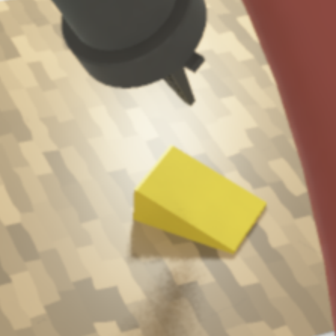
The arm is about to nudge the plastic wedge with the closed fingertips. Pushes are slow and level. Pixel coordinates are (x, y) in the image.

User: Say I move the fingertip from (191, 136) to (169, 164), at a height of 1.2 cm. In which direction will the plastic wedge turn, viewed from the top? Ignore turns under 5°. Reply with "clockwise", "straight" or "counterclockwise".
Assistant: counterclockwise

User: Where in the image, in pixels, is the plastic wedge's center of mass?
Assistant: (187, 198)
